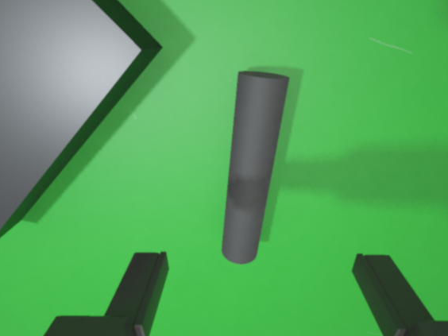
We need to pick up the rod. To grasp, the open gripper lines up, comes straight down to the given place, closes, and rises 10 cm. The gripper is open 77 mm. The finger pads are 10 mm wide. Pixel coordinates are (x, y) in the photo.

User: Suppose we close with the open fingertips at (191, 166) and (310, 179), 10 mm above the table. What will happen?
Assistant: It's held firmly, and lifts cleanly.
